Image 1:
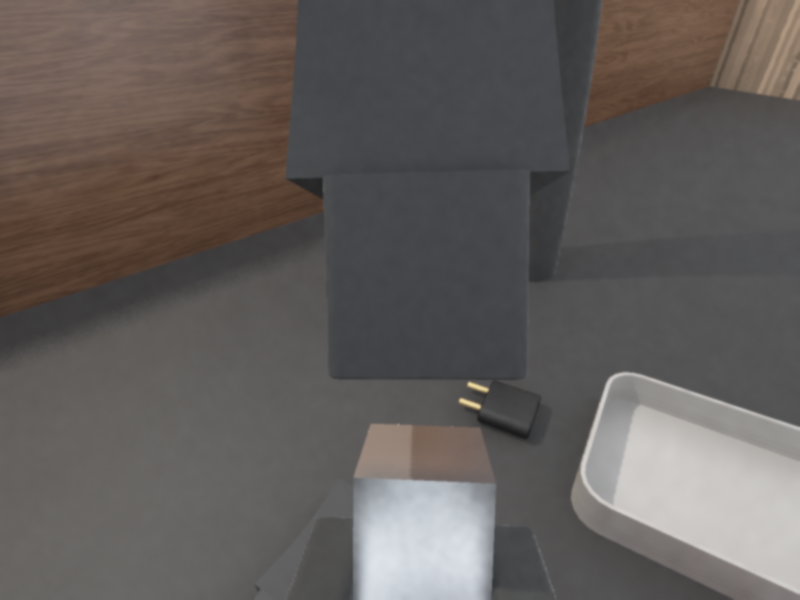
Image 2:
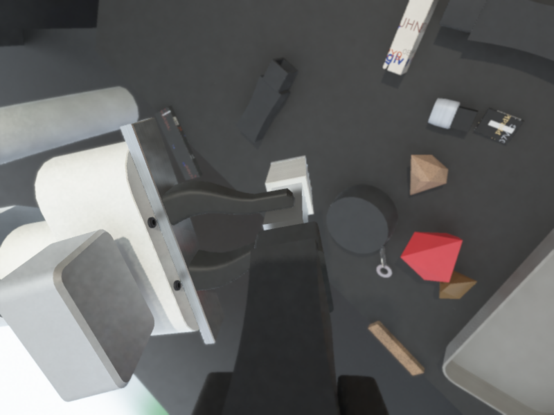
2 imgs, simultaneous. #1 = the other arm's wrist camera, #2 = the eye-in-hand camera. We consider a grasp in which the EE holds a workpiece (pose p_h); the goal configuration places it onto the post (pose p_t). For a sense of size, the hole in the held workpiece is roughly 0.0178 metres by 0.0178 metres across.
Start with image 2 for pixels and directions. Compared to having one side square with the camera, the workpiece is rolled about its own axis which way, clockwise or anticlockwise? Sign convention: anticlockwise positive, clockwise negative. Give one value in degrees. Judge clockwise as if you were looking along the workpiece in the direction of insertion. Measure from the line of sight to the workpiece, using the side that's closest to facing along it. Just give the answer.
10.4
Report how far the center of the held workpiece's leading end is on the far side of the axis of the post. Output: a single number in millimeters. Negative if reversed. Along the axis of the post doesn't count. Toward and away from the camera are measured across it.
-0.5
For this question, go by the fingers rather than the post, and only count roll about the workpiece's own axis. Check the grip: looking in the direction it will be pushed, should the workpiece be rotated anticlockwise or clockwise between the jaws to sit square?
It should be rotated clockwise between the jaws.
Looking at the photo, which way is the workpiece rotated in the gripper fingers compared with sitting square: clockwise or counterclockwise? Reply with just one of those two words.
counterclockwise
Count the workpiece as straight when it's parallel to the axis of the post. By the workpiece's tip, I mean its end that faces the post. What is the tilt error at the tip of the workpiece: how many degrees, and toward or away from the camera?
2.1° away from the camera
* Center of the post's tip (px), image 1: (424, 449)
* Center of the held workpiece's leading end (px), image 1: (427, 358)
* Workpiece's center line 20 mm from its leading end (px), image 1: (426, 213)
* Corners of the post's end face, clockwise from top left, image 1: (370, 423), (480, 427), (496, 483), (353, 477)
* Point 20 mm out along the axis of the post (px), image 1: (427, 304)
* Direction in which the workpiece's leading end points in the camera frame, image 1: [0.01, 1.00, 0.08]
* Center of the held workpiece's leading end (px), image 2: (292, 252)
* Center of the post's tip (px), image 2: (286, 239)
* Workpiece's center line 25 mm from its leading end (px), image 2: (292, 290)
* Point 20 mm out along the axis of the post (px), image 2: (284, 264)
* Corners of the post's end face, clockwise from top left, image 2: (262, 224), (302, 217), (309, 253), (271, 259)
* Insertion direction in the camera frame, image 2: [0.06, -0.38, 0.92]
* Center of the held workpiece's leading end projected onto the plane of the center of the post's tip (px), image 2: (292, 238)
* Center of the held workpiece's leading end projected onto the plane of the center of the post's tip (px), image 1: (425, 441)
